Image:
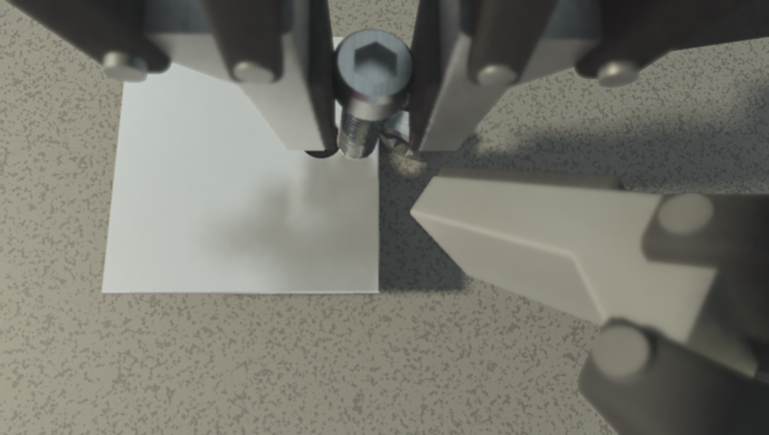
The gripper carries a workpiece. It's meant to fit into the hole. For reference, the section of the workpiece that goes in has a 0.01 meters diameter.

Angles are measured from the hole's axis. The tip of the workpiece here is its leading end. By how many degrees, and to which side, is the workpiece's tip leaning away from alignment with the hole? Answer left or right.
3 degrees, left
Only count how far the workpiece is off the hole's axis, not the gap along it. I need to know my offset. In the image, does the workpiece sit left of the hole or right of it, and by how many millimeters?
Right of it, 9.1 mm
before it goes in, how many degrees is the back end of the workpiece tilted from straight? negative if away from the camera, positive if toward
-3°
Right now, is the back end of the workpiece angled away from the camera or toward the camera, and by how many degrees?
Away from the camera, 3 degrees
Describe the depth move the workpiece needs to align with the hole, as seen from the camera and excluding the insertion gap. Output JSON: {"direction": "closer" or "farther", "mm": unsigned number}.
{"direction": "farther", "mm": 3.7}
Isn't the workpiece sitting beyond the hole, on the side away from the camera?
No
